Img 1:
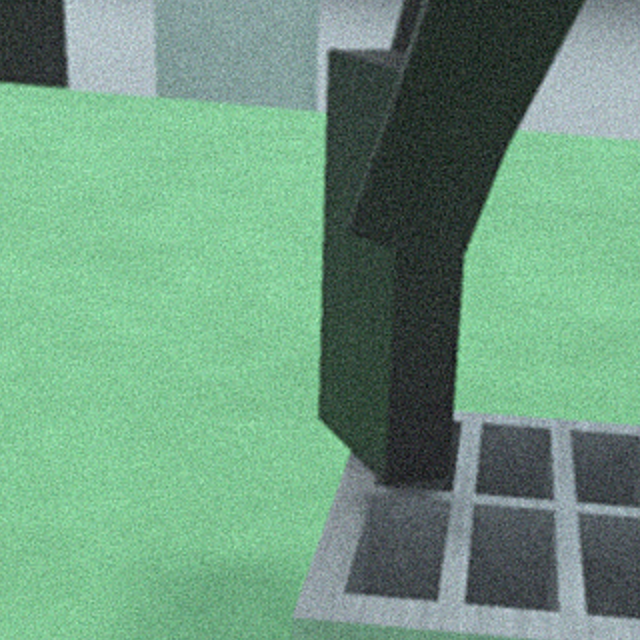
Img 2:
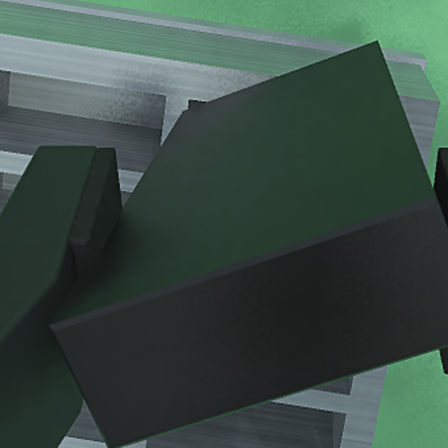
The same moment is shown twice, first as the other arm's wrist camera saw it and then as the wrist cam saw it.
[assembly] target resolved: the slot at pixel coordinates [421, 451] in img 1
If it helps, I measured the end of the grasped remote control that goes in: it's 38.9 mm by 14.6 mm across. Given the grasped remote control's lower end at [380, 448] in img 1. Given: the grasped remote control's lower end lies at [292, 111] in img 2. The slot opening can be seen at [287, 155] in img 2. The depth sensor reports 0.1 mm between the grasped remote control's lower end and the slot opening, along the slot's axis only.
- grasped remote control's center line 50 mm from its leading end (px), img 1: [391, 220]
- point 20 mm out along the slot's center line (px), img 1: [426, 364]
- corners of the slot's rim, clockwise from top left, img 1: [394, 415], [463, 421], [453, 492], [373, 485]
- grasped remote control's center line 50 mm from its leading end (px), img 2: [280, 208]
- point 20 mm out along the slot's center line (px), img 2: [283, 192]
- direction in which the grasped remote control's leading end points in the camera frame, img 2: [0.05, -0.23, 0.97]
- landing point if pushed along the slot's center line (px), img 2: [292, 110]
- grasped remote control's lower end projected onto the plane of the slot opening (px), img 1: [380, 448]

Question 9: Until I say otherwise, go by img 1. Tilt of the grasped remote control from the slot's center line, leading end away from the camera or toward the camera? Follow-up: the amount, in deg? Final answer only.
0°

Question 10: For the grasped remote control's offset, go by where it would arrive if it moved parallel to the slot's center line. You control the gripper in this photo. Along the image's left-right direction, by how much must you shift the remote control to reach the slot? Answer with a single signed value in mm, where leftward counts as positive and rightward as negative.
-8.9 mm

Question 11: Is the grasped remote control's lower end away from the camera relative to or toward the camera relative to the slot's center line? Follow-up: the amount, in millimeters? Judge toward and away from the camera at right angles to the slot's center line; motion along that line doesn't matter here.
away, 0.3 mm

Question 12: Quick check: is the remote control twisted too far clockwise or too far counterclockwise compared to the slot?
counterclockwise

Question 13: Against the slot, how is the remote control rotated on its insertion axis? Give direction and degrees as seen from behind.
Anticlockwise 29°

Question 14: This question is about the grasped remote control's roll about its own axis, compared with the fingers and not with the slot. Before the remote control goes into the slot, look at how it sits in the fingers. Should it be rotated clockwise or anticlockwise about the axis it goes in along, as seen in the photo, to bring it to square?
It should be rotated clockwise.

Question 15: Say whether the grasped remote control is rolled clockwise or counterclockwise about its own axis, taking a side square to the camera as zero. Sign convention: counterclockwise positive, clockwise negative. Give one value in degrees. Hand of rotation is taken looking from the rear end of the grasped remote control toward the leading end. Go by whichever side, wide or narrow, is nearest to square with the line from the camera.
24
